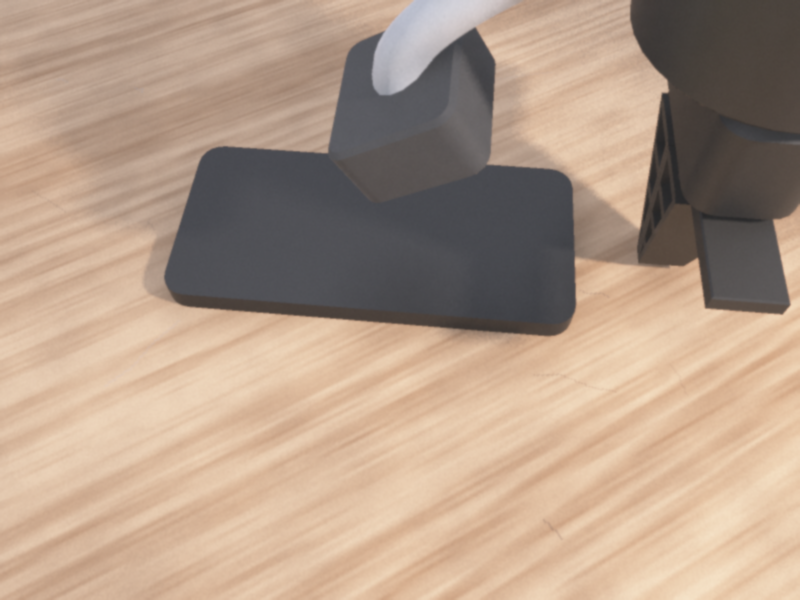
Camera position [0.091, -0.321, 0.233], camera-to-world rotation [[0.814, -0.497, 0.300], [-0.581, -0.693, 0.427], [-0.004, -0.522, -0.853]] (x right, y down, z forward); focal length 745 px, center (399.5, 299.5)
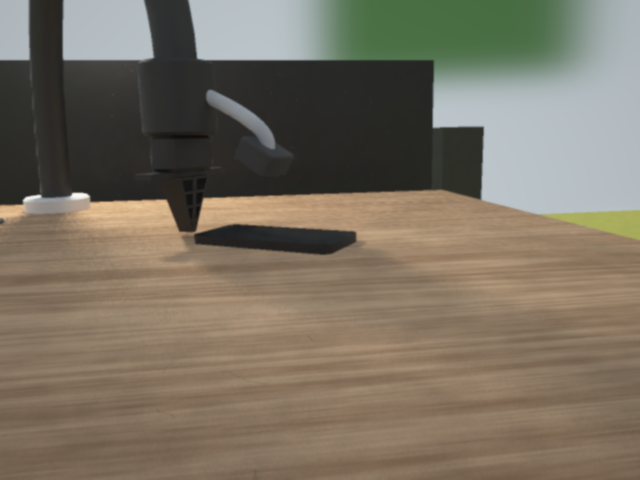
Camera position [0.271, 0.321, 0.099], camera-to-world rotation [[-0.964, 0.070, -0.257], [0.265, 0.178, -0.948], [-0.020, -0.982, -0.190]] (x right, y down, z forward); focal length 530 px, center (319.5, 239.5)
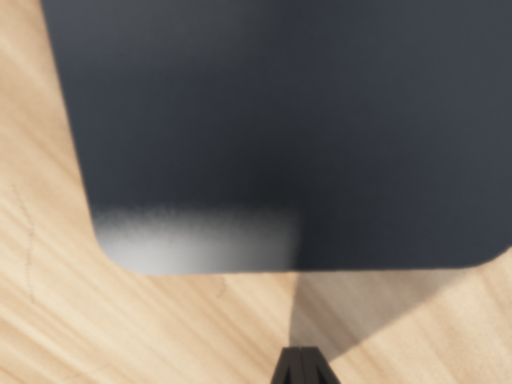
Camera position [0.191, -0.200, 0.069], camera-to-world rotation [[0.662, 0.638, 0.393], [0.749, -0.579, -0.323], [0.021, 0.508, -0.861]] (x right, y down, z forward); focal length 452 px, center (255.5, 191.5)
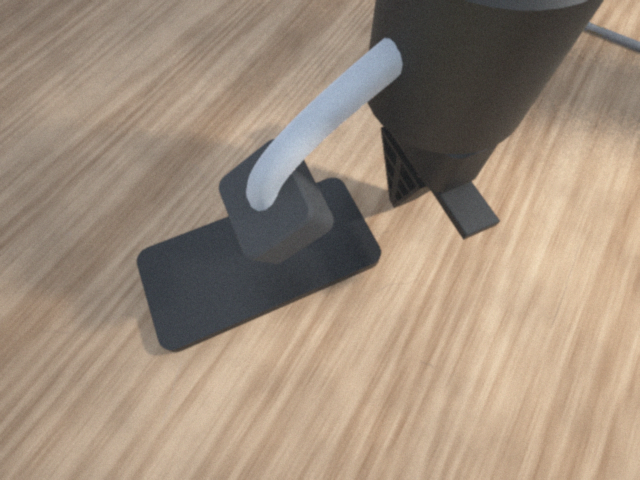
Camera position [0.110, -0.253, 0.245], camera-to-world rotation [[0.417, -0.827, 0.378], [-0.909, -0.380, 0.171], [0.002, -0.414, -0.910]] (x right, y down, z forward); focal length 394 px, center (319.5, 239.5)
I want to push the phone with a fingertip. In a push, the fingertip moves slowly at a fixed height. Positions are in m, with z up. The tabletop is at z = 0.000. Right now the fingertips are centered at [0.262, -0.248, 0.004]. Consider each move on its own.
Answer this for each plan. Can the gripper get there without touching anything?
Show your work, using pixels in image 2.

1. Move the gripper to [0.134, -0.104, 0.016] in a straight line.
Path of the gripper's tip: [187, 231] to [344, 235]
Height above the table: 0.004 m to 0.016 m
After 0.025 m, a finger hits the phone at [213, 229].
Answer: No.

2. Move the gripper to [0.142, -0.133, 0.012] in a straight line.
Path of the gripper's tip: [187, 231] to [326, 235]
Height above the table: 0.004 m to 0.012 m
After 0.024 m, a finger hits the phone at [214, 228].
Answer: No.

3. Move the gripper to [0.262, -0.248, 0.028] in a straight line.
Path of the gripper's tip: [187, 231] to [186, 209]
Height above the table: 0.004 m to 0.028 m
Nothing is in the way.
Answer: Yes.

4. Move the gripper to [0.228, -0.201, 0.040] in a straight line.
Path of the gripper's tip: [187, 231] to [222, 201]
Height above the table: 0.004 m to 0.040 m
Nothing is in the way.
Answer: Yes.

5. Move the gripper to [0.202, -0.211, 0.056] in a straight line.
Path of the gripper's tip: [187, 231] to [246, 182]
Height above the table: 0.004 m to 0.056 m
Nothing is in the way.
Answer: Yes.
